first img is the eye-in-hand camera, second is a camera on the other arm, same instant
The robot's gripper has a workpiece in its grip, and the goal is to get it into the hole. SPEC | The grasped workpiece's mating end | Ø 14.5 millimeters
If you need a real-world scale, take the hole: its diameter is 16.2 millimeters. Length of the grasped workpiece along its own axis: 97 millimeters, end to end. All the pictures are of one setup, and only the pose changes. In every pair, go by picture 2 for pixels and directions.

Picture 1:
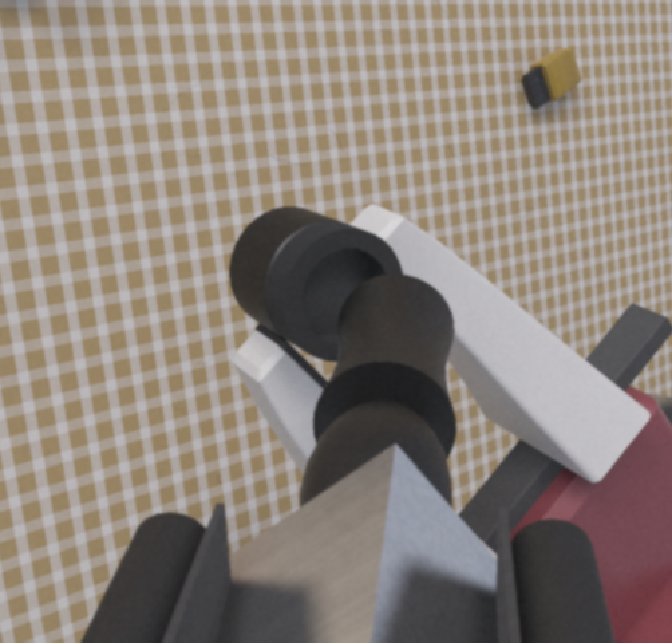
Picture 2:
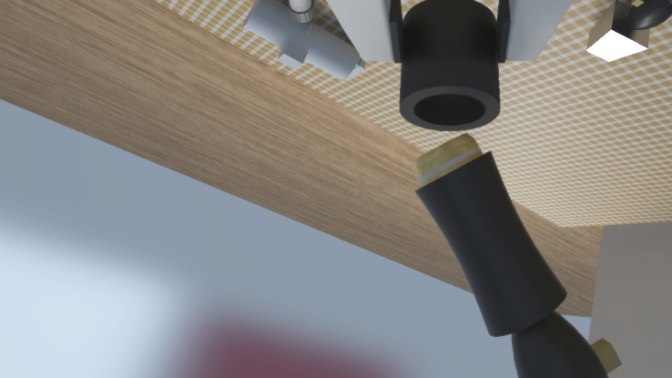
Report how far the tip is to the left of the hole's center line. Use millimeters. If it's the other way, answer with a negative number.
2

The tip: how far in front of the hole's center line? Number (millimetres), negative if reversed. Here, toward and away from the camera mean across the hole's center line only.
3

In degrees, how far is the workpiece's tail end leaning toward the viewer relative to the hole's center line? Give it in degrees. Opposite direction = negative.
-20

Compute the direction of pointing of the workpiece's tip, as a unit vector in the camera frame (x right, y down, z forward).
[-0.47, -0.88, 0.09]

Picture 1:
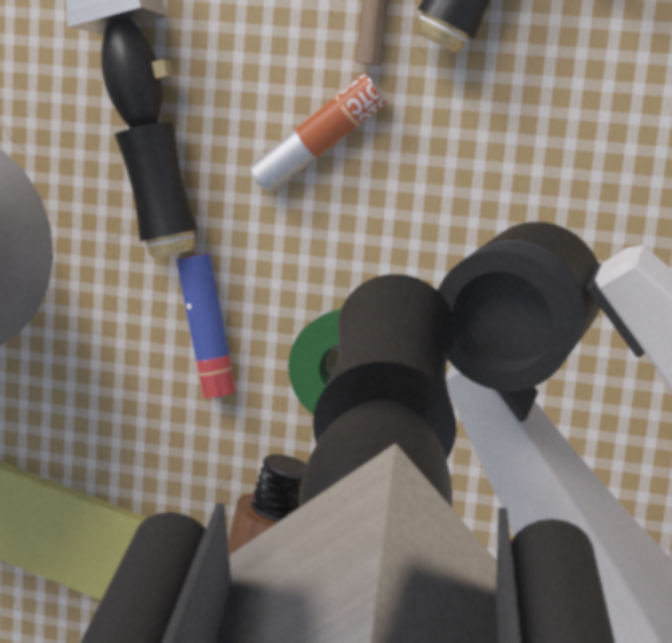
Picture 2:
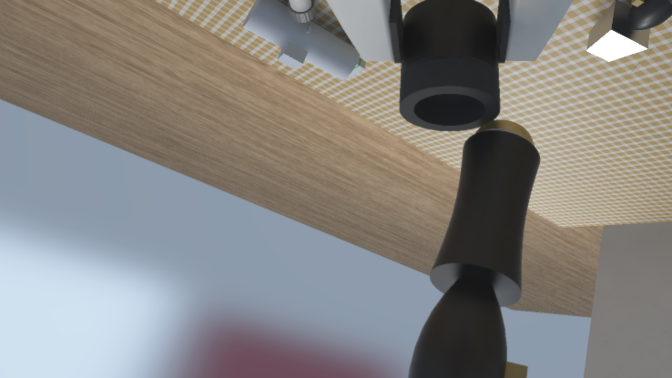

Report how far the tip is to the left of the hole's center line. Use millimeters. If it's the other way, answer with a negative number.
-13

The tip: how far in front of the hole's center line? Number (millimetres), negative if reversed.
-11

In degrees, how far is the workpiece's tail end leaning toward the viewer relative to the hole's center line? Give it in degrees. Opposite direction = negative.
16

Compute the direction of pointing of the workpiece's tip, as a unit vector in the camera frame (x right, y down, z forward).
[0.22, -0.73, 0.64]

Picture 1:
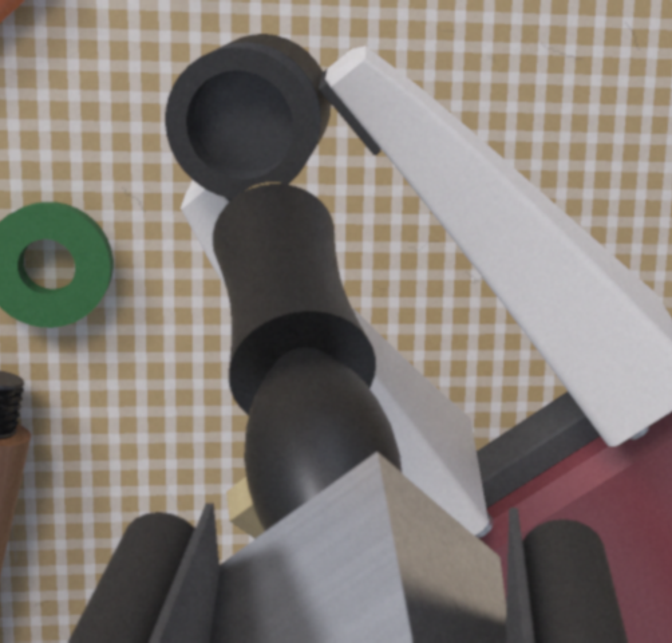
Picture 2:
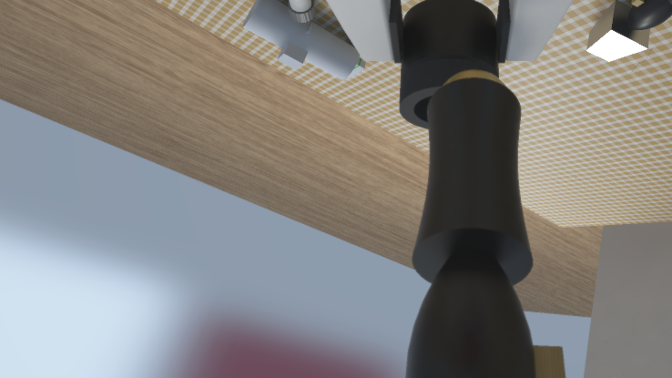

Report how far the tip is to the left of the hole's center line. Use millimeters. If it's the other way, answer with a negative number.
-5

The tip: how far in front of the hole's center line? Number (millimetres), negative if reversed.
13

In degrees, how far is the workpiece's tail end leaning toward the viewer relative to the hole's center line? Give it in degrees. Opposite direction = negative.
20

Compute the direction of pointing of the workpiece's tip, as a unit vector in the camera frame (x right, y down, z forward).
[0.04, -0.69, 0.72]

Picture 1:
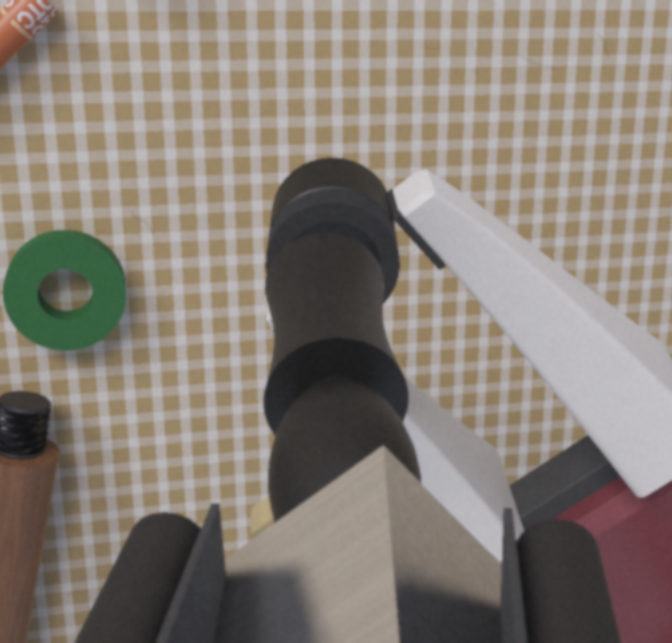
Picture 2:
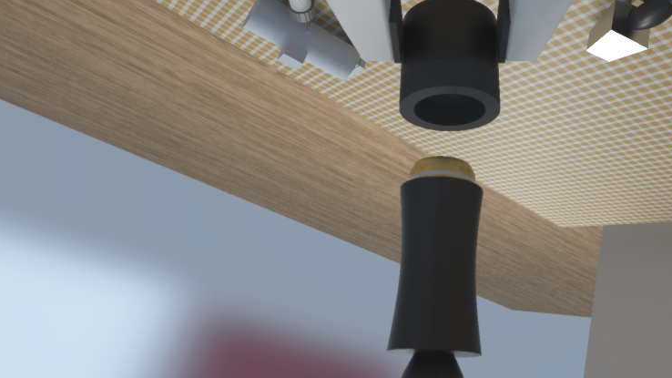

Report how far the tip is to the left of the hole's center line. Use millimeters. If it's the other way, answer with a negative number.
2

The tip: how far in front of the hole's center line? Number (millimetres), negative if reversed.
-4

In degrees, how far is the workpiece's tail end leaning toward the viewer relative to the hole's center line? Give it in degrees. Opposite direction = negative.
2

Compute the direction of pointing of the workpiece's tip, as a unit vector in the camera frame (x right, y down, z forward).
[0.04, -0.89, 0.46]

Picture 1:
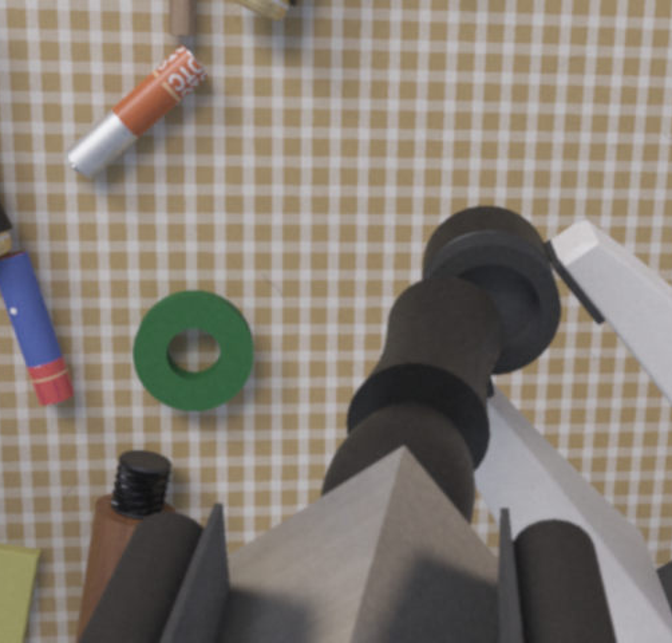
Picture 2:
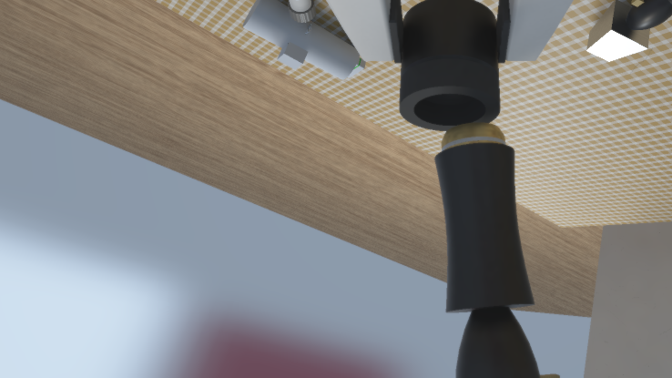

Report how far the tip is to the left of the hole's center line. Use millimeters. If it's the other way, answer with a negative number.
-5

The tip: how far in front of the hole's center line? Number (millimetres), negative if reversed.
-4

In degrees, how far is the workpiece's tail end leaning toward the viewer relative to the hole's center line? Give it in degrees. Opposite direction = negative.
-4

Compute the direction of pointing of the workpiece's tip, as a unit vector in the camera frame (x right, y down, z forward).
[-0.08, -0.92, 0.37]

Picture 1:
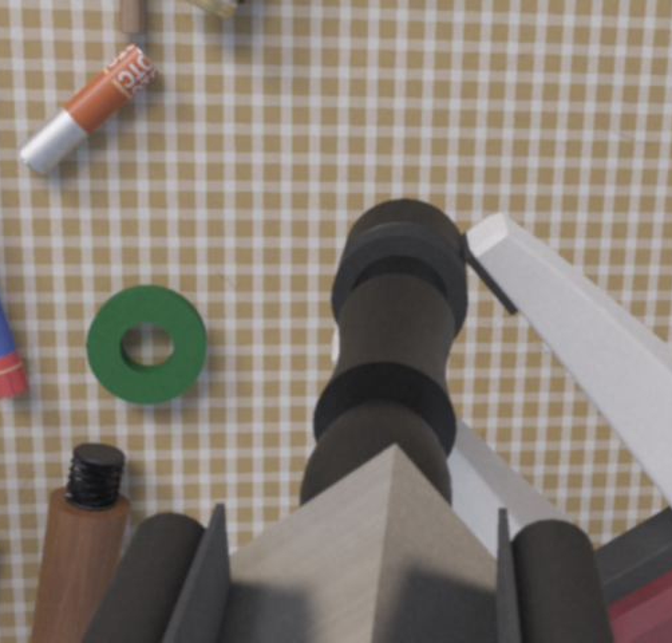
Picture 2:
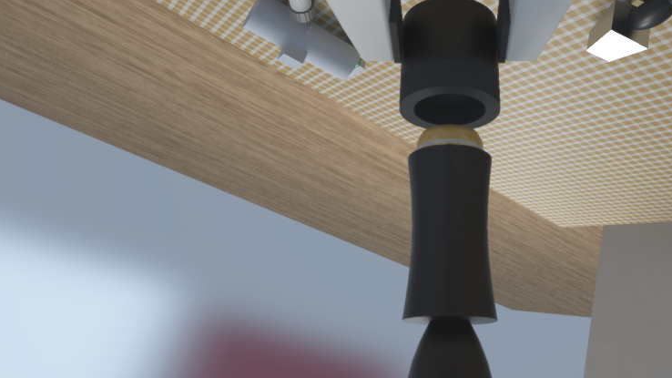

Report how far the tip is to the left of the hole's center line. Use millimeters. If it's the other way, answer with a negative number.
0

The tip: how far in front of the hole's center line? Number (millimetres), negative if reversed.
0

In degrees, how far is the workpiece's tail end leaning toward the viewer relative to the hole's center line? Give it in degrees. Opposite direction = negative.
0

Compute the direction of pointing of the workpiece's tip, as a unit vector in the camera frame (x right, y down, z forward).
[0.00, -0.90, 0.44]
